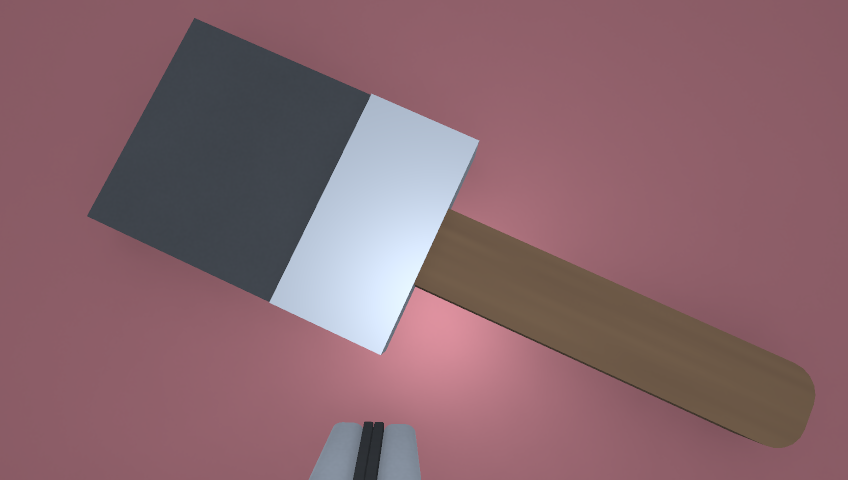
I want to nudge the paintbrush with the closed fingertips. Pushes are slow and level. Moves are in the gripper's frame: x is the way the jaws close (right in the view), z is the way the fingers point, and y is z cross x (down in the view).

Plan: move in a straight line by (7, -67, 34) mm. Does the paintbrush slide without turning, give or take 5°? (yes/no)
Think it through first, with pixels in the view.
The push goes from (374, 449) to (417, 111).
In the view, it goes mostly up.
The center of mass is at (399, 234).
The push's line passes through the center of mass.
Pushing up, through the center of mass, slides it with almost no turn.
Answer: yes

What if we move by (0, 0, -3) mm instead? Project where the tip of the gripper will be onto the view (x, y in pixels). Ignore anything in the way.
(372, 460)

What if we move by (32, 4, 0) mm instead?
(521, 467)

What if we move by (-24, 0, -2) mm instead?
(258, 452)
